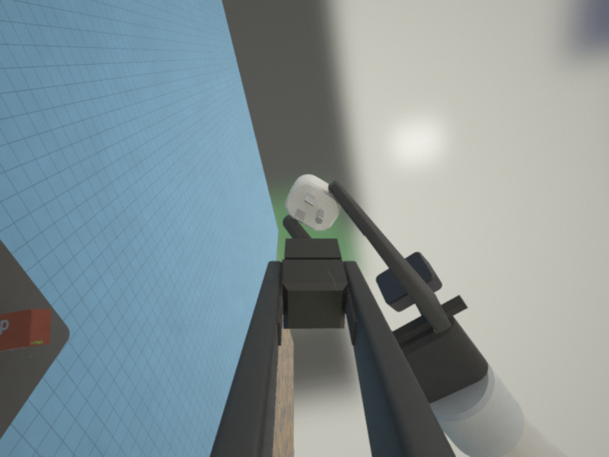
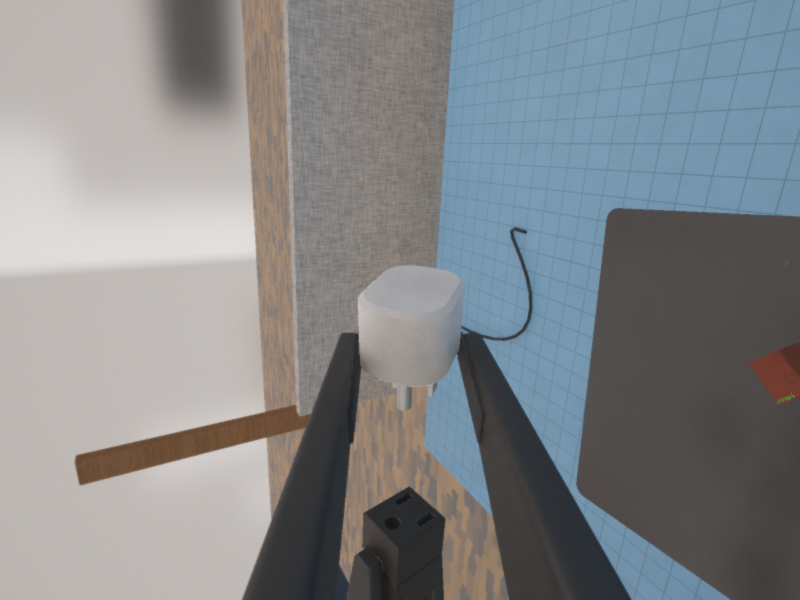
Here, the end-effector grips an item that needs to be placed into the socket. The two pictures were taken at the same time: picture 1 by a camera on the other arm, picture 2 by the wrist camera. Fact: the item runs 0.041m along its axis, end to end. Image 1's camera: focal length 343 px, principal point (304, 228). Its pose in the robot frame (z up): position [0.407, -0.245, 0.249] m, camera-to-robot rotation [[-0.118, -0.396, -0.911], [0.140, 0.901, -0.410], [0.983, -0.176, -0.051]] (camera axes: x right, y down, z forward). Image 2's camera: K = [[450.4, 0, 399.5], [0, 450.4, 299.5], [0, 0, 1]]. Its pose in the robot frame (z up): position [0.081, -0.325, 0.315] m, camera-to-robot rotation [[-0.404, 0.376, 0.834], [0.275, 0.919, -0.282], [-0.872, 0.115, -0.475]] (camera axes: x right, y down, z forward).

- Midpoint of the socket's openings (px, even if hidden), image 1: (310, 258)
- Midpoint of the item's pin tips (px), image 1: (311, 215)
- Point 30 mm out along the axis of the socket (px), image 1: (308, 230)
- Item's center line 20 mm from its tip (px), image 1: (312, 205)
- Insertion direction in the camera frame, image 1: [0.02, 0.42, -0.91]
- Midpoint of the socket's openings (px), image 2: (404, 514)
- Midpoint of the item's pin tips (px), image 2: (410, 396)
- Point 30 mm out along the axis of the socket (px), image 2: (408, 449)
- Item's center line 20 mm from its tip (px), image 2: (411, 345)
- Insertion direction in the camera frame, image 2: [-0.05, 0.94, 0.34]
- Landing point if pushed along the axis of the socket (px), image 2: (402, 519)
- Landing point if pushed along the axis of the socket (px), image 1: (315, 260)
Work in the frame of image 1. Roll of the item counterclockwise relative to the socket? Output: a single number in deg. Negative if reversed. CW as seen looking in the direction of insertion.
29.7
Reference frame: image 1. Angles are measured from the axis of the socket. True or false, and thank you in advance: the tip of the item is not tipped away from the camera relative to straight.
True
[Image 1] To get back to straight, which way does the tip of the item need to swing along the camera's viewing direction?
Away from the camera
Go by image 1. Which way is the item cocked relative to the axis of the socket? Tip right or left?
Left
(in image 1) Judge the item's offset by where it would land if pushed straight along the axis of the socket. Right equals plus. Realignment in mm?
-2.0 mm
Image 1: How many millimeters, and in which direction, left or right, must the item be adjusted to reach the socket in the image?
2.0 mm, left
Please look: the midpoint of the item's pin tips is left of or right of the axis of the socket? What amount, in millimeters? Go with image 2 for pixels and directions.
0.8 mm left
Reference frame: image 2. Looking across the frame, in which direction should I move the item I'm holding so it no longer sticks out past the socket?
To the right.
